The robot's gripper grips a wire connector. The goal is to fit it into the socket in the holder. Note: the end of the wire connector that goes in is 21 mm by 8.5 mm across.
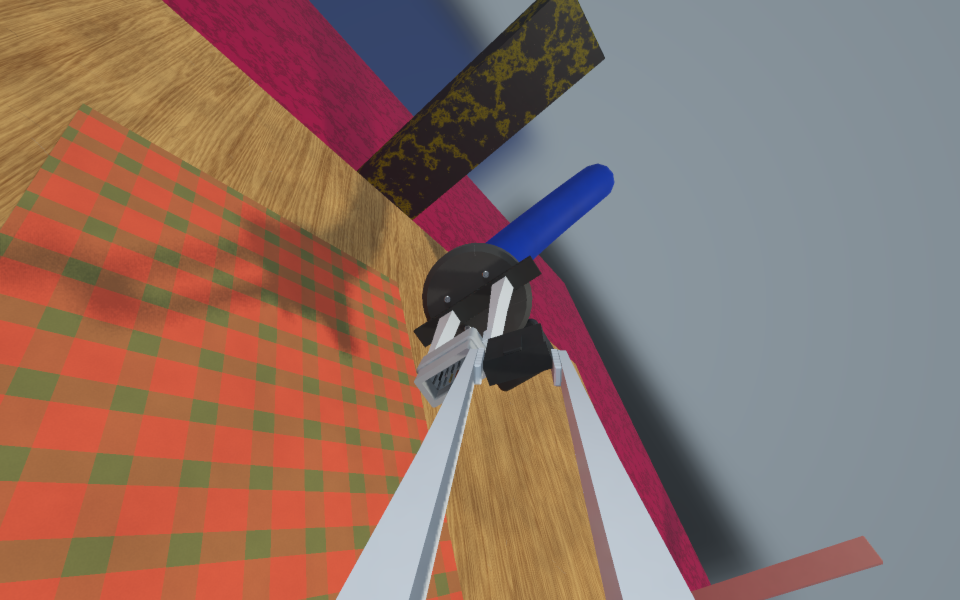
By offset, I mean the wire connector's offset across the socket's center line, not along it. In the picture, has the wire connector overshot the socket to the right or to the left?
It has overshot to the right.
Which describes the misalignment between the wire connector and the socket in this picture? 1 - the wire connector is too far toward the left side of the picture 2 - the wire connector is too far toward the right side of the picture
2
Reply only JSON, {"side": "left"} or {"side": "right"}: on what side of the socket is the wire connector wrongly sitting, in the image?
{"side": "right"}
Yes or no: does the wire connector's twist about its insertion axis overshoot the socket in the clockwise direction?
Yes
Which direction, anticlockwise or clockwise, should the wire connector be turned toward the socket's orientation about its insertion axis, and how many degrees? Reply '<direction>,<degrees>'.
anticlockwise,14
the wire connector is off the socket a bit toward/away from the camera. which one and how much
toward, 20.5 mm
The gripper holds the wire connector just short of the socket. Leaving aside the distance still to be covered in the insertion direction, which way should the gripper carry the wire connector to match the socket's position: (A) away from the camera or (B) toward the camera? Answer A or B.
A
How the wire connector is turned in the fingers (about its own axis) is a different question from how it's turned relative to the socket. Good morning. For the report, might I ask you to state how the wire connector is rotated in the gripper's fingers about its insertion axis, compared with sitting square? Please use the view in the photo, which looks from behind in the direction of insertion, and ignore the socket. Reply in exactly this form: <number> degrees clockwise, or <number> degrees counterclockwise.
19 degrees counterclockwise
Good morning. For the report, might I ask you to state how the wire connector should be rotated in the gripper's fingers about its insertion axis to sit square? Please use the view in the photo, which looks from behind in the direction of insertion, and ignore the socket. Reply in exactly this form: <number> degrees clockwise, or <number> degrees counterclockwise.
19 degrees clockwise
